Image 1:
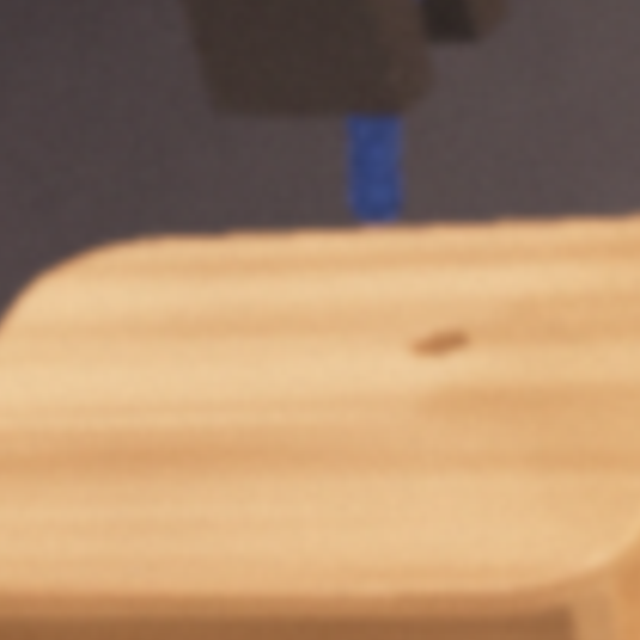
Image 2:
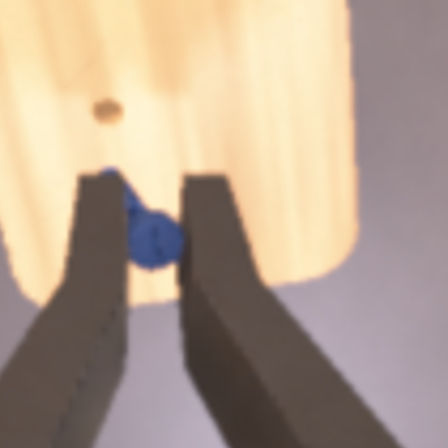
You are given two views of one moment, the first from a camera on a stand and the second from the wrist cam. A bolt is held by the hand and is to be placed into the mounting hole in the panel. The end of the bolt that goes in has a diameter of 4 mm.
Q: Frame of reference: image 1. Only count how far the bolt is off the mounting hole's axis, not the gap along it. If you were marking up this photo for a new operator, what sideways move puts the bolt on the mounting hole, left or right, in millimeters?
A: Right, 3 mm
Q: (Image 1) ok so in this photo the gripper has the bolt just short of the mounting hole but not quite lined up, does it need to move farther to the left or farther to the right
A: farther to the right
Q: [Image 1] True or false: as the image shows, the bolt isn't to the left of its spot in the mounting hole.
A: False
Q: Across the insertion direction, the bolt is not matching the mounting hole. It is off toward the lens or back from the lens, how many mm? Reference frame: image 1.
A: Back from the lens, 2 mm.
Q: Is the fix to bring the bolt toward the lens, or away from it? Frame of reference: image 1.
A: Toward the lens, 2 mm.
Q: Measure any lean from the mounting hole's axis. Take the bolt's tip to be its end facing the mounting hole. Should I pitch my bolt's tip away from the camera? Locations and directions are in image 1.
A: No.
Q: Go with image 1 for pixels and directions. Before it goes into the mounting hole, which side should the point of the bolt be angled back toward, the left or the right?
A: It should be angled back toward the right.
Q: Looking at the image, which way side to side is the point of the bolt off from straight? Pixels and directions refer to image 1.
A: Left
